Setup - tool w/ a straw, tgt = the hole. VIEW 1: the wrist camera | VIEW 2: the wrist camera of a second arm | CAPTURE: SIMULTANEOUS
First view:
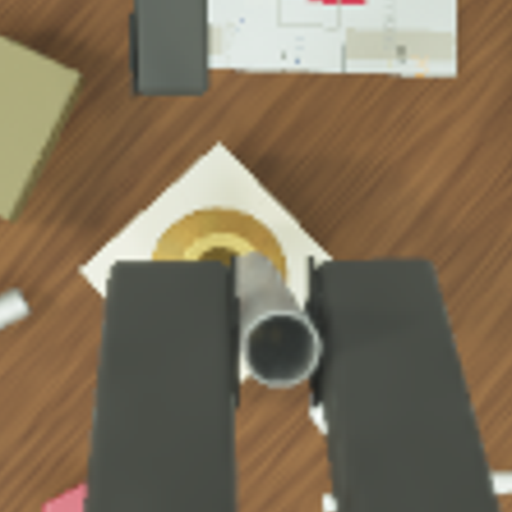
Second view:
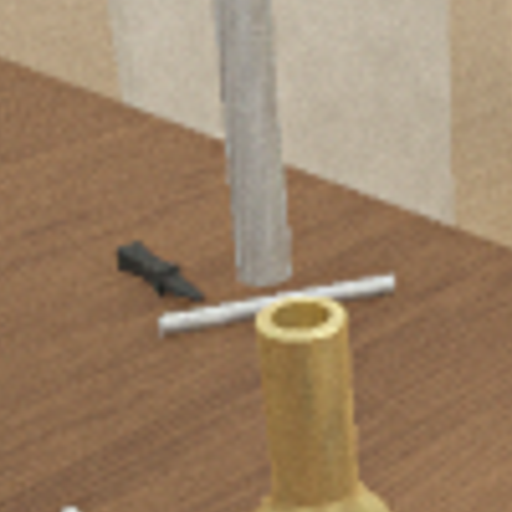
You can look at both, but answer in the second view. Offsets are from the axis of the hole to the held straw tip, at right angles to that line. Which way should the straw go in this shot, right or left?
It should go right.
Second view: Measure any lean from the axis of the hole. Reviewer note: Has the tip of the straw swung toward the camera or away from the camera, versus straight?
The tip has swung 4° toward the camera.
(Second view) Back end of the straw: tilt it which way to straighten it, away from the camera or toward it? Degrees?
Toward the camera, 4°
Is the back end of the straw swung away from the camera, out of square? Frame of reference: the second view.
Yes
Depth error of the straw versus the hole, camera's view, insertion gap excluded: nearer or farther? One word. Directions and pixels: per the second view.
farther
